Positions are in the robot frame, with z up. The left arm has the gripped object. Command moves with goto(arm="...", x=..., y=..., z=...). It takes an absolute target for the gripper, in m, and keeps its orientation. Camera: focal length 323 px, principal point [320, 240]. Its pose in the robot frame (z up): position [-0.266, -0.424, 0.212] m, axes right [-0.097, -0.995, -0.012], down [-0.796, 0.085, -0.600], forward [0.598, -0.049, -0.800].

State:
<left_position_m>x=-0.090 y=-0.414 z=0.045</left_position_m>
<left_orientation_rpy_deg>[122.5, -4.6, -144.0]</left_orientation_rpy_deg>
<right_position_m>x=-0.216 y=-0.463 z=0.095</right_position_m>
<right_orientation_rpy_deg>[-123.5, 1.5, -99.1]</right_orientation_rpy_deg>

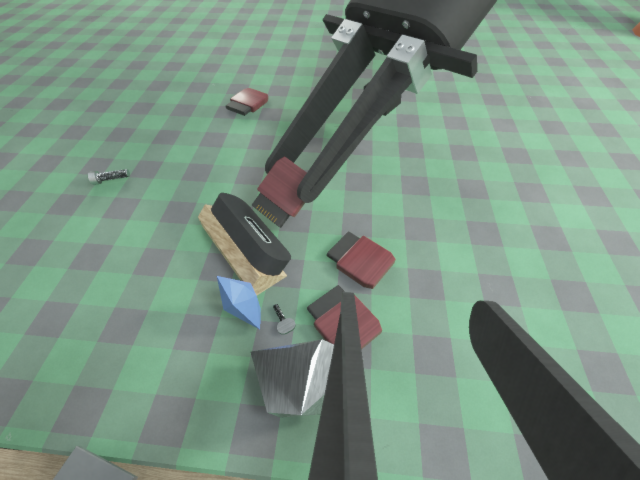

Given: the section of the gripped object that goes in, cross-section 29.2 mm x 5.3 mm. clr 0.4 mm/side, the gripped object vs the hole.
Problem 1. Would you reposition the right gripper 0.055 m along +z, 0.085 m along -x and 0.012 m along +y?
goto(arm="right", x=-0.301, y=-0.451, z=0.150)
